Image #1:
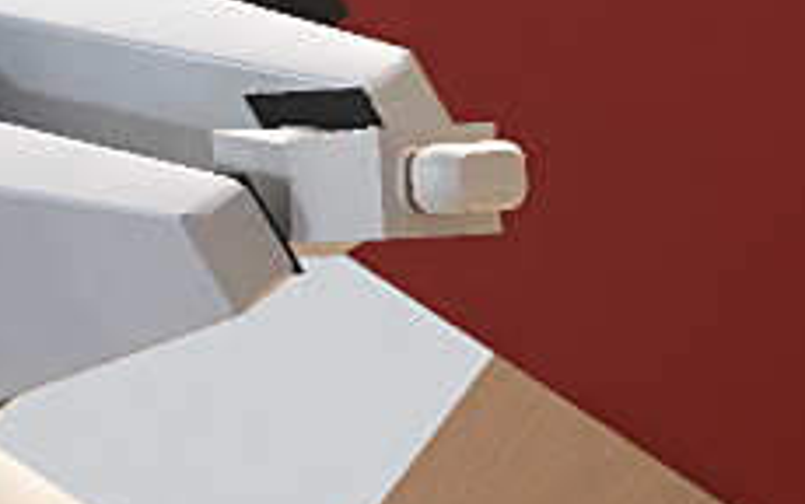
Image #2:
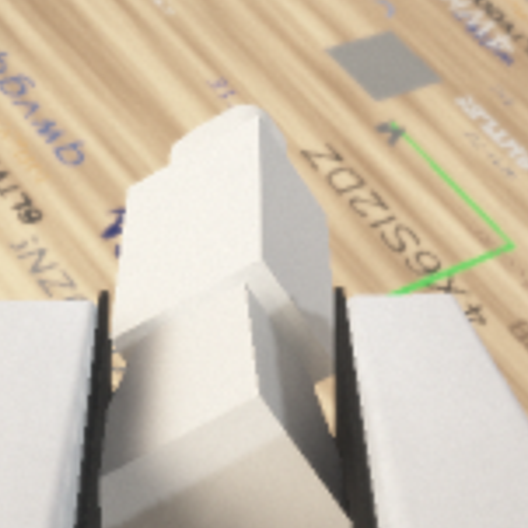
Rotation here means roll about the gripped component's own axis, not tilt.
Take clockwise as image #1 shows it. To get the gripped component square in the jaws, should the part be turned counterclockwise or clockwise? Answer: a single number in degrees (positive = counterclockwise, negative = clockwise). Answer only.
+31

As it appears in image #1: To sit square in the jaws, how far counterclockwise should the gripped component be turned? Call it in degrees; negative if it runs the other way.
+31

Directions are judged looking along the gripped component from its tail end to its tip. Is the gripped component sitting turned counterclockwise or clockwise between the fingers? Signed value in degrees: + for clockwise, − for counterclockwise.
-31
